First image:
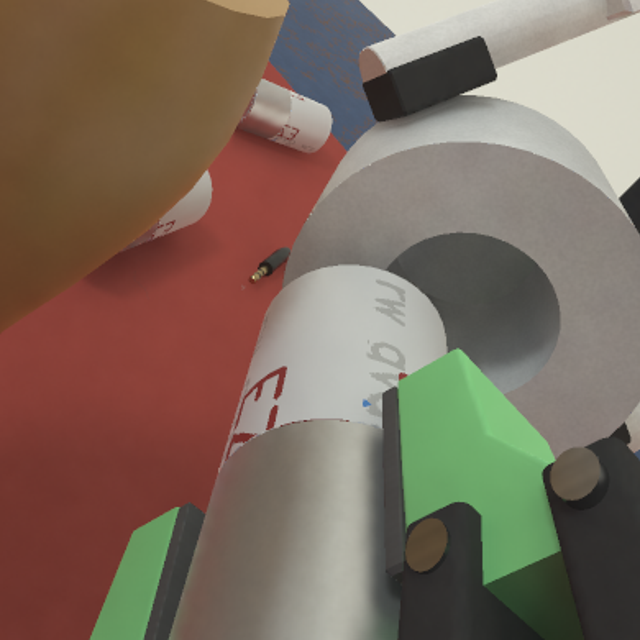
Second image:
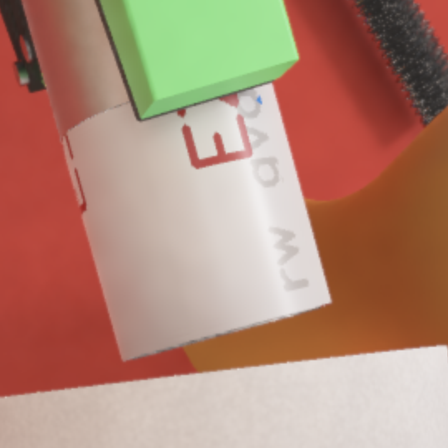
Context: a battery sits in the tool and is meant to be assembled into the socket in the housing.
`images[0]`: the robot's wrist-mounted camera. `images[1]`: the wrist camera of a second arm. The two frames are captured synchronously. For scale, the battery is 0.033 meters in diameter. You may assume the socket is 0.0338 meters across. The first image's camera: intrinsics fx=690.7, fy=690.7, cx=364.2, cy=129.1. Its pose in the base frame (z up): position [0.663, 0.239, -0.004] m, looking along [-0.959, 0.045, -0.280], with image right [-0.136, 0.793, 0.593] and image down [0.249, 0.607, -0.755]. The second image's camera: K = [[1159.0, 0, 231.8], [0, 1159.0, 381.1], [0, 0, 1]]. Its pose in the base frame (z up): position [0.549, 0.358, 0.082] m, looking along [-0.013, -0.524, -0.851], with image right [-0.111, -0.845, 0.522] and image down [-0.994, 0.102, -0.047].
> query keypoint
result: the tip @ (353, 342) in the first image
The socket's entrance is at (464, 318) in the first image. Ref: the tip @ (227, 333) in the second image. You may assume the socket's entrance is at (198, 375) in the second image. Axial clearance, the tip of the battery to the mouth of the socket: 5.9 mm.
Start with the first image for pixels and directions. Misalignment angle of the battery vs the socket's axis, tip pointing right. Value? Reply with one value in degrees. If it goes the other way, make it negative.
-6
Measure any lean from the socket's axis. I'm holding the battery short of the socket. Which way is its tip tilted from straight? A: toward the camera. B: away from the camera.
A
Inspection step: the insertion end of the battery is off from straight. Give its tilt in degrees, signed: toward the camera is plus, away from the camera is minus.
7°
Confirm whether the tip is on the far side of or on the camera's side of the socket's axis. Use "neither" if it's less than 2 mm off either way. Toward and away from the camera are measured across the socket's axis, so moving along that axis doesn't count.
far side
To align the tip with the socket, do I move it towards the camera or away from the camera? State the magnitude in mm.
towards, 5.2 mm
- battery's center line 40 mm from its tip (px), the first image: (331, 554)
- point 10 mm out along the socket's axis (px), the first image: (464, 349)
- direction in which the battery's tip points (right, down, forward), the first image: [0.05, -0.38, 0.92]
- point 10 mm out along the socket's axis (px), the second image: (190, 302)
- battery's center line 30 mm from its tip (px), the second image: (174, 143)
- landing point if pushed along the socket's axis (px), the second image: (231, 372)
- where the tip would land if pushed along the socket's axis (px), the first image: (358, 324)
